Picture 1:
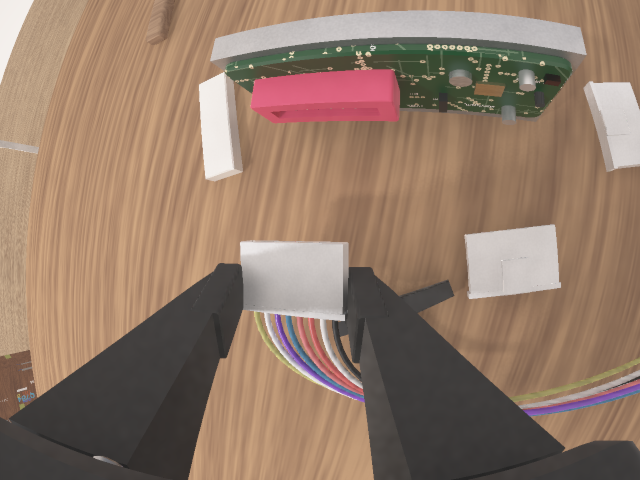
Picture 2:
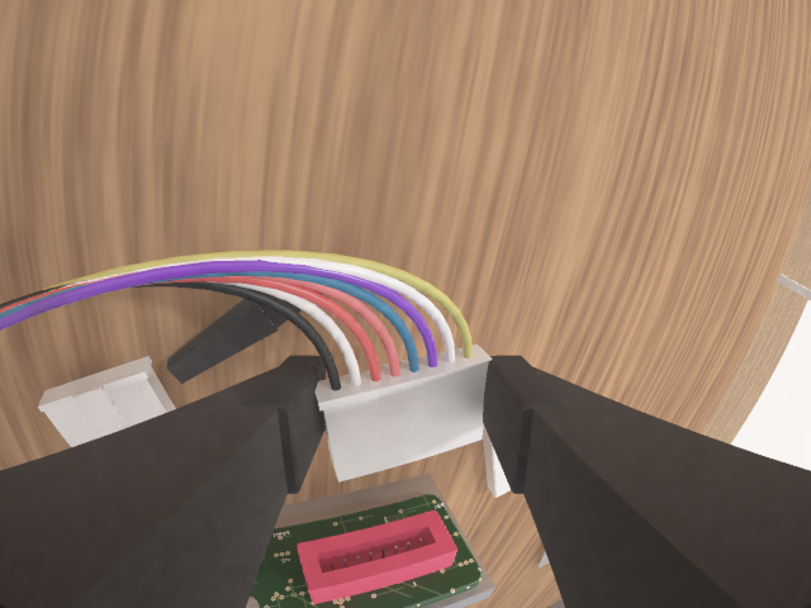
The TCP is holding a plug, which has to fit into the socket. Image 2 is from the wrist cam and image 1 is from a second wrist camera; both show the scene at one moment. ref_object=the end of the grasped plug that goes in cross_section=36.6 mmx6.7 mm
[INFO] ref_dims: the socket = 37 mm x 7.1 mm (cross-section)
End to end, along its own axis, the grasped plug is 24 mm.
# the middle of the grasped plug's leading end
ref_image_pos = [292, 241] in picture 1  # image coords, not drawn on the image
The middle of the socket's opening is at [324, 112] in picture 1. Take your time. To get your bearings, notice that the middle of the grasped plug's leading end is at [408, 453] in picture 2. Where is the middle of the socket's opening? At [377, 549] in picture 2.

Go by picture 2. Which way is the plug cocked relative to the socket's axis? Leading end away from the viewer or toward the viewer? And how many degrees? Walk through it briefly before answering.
Leading end at [408, 453]
20 mm back along its center line: [405, 388]
If it were straight, that would be at [415, 390]
The difference has a component of 1.9 px away from the viewer
At about 2.95 px/mm, that's 1.9 / 2.95 = 0.6 mm
Its rear end leans asin(0.6 / 20) = 2° that way, so its leading end points toward the viewer
So: Toward, 2 degrees
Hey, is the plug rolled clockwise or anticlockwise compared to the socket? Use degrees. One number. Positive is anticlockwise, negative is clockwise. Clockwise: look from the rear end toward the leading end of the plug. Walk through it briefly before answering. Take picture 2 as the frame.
Across its leading end, its midline runs from [335, 472] to [475, 432]
Matched to the socket, that would run from [335, 473] to [475, 431]
So it's rolled about 1° clockwise
So: -1
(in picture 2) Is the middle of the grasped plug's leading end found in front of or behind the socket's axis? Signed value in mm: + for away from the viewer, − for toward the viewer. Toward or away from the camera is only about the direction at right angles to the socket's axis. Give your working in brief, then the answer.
Picture 2: leading end at [408, 453], socket at [377, 549]
Picture 1: leading end at [292, 241], socket at [324, 112]
Let g be the gap along the axis, d the offset away from picture 2's camera, and s the offset to the right in picture 2
s ≈ 6.4 mm
In picture 2 it looks 23.9 mm out along the axis: 0.48 g + 0.88 d - 0.04 s = 23.9
In picture 1 it looks 42.3 mm out along the axis: 0.94 g + 0.34 d - 0.01 s = 42.3
Solving: g = 43.8 mm, d = 3.6 mm
So: 3.6
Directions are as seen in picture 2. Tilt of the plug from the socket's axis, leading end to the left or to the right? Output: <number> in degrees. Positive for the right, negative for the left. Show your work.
Leading end at [408, 453]
20 mm back along its center line: [405, 388]
If it were straight, that would be at [415, 390]
The difference has a component of 9.7 px to the left
At about 4.7 px/mm, that's 9.7 / 4.7 = 2.1 mm
Its rear end leans asin(2.1 / 20) = 6° that way, so its leading end points to the right
So: 6
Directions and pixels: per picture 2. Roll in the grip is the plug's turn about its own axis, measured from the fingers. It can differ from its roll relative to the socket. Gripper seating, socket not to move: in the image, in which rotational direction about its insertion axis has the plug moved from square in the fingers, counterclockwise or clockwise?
Counterclockwise
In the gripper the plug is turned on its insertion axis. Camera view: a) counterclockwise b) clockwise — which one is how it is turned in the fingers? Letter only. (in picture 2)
a
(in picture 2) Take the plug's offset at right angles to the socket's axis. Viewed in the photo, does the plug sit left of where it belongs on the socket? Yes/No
No
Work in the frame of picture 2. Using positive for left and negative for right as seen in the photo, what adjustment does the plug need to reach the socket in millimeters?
+6.4 mm
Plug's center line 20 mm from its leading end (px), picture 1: [293, 300]
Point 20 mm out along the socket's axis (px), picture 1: [318, 170]
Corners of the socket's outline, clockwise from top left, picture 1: [270, 111], [377, 107], [381, 115], [279, 118]
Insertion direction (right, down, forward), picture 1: [0.09, -1.00, -0.04]
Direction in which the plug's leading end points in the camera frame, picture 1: [-0.01, -1.00, -0.07]
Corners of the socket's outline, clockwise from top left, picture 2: [316, 553], [427, 525], [436, 542], [322, 573]
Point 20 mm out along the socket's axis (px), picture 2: [378, 516]
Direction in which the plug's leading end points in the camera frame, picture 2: [0.04, 0.90, 0.43]
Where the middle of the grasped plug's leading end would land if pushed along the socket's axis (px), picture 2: [398, 541]
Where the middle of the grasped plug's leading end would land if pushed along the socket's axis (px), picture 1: [304, 114]
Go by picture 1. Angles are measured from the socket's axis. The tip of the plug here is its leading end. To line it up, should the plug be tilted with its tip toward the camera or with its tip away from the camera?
Tilt it 2° with its tip away from the camera.
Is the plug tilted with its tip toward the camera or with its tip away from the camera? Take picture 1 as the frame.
It's tilted 2° with its tip toward the camera.
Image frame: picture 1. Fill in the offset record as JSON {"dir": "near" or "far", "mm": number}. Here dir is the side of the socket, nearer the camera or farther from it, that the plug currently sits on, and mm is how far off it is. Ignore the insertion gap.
{"dir": "far", "mm": 3.7}
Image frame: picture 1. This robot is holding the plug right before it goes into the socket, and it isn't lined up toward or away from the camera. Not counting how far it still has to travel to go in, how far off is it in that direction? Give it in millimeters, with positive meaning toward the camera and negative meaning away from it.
-3.7 mm
